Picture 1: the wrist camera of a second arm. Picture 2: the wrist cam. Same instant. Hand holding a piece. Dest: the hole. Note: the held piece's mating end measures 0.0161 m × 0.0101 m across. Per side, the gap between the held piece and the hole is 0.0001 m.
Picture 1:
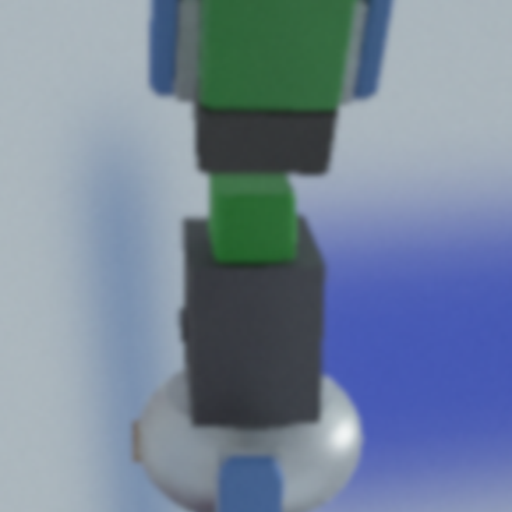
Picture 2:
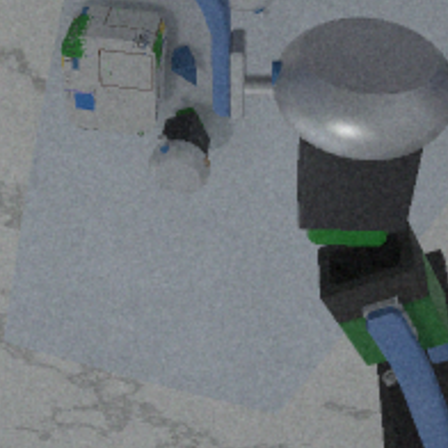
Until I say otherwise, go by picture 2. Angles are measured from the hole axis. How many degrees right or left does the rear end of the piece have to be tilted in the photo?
26° left.

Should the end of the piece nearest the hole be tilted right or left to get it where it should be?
right

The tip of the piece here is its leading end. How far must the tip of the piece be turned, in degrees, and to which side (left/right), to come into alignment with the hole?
26 degrees, right

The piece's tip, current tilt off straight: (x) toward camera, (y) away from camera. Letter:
y

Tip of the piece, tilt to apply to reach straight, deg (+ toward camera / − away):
12°
